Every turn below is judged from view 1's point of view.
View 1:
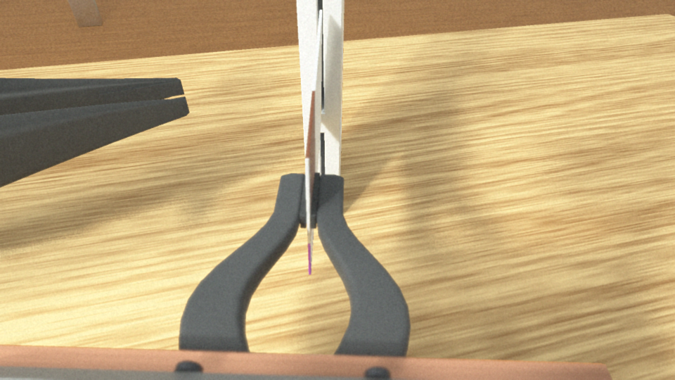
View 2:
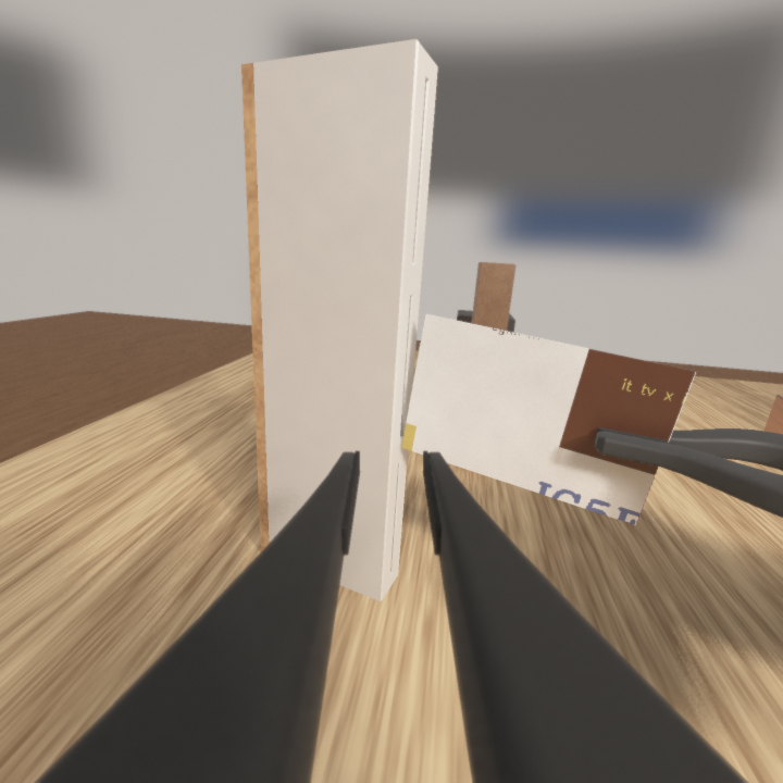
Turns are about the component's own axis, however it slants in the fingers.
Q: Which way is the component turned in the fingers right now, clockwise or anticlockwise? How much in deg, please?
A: 2 deg clockwise
